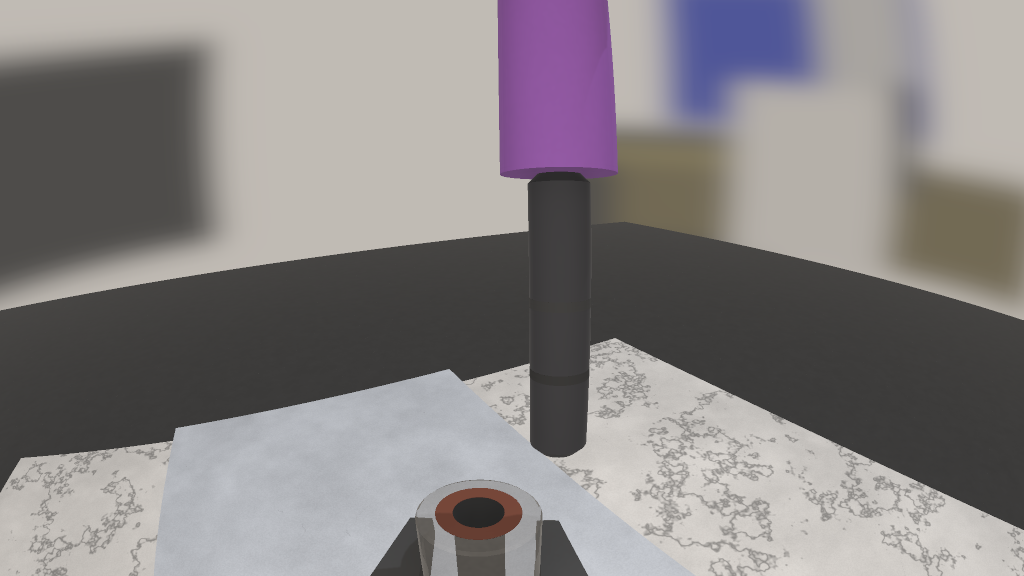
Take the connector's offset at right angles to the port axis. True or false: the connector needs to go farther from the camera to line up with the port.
True
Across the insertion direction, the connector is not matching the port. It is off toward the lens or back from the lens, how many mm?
Toward the lens, 2.3 mm.
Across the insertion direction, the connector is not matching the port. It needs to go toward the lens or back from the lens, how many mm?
Back from the lens, 2.3 mm.
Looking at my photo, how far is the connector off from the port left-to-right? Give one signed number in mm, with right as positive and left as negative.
+9.5 mm
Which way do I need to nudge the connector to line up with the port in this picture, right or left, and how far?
Left, 9.5 mm
